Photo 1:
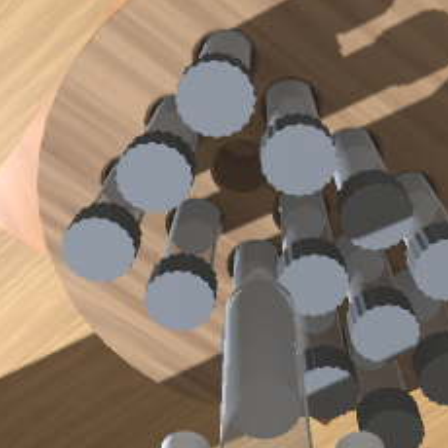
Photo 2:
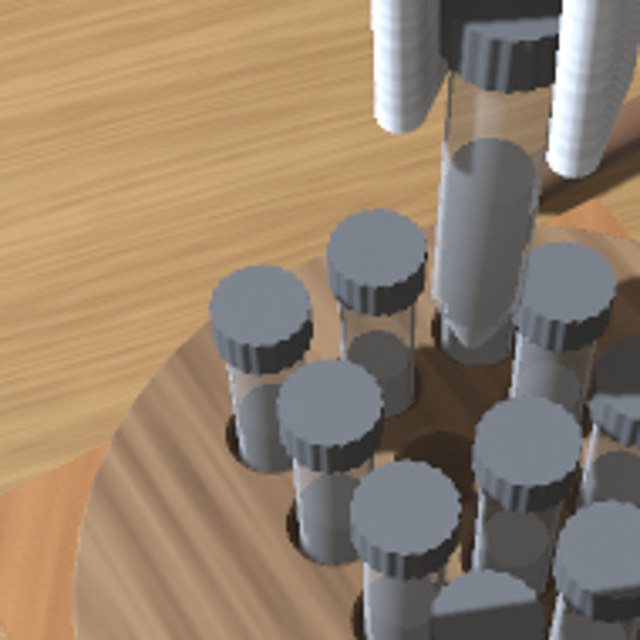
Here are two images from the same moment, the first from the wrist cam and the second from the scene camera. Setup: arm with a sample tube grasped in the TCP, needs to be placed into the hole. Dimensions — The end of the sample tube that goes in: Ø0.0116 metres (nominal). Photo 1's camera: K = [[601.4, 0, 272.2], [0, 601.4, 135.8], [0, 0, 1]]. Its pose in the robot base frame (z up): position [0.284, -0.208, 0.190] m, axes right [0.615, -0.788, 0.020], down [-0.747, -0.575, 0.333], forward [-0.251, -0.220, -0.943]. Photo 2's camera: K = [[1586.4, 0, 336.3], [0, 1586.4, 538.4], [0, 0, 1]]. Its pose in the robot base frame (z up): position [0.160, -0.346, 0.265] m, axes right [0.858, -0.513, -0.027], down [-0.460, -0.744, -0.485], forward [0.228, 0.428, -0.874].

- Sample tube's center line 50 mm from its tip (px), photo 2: (505, 59)
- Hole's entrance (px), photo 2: (442, 466)
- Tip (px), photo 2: (471, 339)
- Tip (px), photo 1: (258, 274)
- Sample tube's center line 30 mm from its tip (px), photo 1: (263, 394)
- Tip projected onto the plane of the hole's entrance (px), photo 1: (259, 184)

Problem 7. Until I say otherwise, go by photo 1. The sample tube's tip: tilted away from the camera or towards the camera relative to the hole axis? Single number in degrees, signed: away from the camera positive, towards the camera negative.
0.0
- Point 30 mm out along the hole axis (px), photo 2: (449, 353)
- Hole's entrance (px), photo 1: (241, 168)

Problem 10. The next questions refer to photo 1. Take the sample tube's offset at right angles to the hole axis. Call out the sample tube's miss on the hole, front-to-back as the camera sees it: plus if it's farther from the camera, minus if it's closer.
+4.1 mm
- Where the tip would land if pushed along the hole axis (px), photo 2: (459, 496)
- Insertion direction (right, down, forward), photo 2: [0.03, 0.48, 0.87]
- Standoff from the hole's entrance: 40.8 mm

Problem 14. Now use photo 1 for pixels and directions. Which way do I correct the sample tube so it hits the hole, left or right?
left

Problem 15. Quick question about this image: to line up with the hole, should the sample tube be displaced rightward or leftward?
It should be displaced leftward.

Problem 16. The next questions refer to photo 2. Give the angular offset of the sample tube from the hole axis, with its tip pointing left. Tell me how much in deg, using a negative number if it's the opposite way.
1.4

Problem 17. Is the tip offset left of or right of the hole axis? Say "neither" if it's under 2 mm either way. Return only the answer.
Right

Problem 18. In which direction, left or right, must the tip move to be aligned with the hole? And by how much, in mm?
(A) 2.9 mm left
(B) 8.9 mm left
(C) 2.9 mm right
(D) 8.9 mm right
A
